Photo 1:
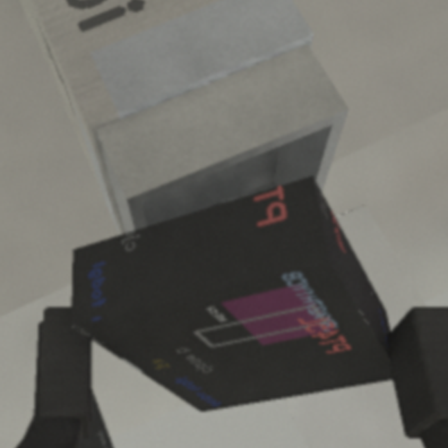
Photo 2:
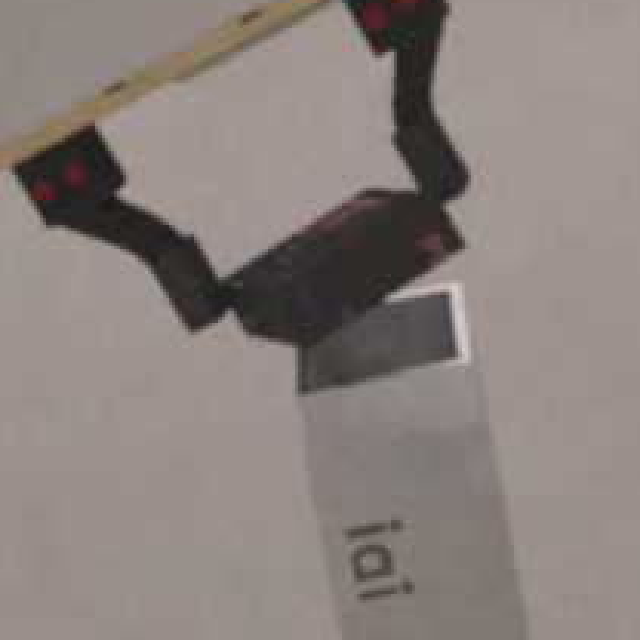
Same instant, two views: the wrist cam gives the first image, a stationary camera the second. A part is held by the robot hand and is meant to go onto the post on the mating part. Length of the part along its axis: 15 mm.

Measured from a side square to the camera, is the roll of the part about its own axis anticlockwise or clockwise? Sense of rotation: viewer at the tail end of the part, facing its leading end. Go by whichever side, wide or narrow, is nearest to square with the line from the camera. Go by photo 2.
anticlockwise
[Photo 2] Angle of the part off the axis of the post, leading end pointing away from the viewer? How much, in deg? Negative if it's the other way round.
-9.8
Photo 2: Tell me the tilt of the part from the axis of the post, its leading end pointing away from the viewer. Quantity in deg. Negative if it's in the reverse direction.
-9.8
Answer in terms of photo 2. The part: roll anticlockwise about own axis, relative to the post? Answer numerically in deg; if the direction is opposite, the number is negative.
20.7
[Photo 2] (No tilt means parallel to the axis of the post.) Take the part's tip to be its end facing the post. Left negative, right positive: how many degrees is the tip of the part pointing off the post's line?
18.7°
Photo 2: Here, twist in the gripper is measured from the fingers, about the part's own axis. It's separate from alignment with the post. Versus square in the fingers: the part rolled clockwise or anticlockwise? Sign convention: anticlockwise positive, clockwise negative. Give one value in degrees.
30.4
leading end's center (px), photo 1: (242, 281)
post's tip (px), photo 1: (233, 218)
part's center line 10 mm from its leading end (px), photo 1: (247, 330)
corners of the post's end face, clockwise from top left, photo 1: (126, 199), (349, 109), (309, 231), (151, 295)
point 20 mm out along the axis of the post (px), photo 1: (279, 309)
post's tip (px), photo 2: (381, 336)
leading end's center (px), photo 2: (355, 293)
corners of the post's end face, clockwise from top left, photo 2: (296, 313), (459, 282), (471, 361), (296, 395)
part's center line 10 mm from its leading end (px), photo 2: (332, 255)
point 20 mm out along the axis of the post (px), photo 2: (364, 255)
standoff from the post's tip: 12 mm
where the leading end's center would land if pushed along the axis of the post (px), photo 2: (364, 341)
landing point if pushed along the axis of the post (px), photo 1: (215, 227)
